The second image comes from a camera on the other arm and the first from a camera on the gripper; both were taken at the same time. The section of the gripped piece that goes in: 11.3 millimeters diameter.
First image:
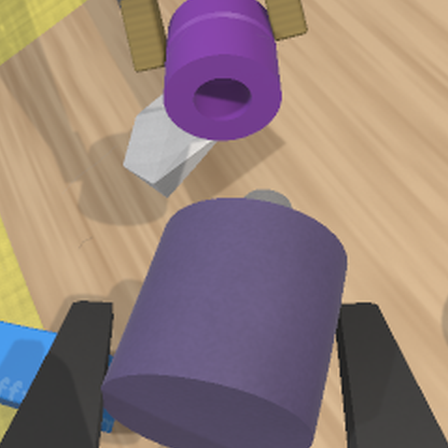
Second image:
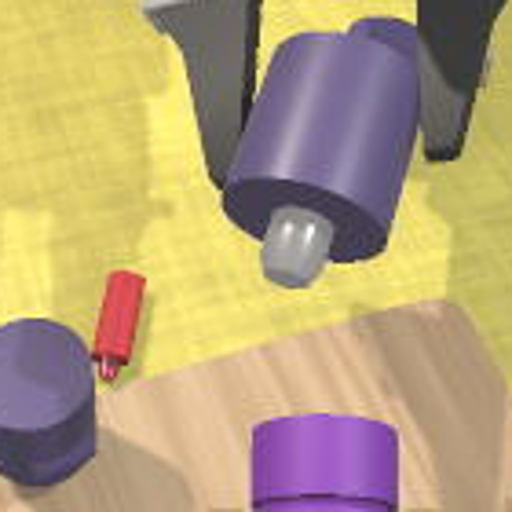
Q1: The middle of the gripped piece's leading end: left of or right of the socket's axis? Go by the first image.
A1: Right
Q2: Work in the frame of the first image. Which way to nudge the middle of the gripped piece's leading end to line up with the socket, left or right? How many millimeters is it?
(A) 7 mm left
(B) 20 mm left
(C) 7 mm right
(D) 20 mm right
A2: A
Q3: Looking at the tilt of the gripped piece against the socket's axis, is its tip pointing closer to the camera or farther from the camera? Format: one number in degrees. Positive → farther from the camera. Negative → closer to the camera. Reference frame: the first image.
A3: -2
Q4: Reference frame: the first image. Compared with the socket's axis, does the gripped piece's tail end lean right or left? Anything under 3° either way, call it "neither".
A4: Left
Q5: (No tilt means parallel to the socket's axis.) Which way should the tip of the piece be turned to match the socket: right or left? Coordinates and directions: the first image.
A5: Left
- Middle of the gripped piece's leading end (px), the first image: (267, 203)
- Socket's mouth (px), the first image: (222, 99)
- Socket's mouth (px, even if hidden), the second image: (324, 434)
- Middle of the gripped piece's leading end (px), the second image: (285, 279)
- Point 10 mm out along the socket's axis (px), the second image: (325, 375)
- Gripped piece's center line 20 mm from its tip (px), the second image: (316, 181)
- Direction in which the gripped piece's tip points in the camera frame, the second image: [-0.26, 0.95, -0.17]
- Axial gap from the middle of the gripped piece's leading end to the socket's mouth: 28 mm
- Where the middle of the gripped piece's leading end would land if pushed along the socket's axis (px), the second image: (281, 436)
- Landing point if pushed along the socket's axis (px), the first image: (259, 98)
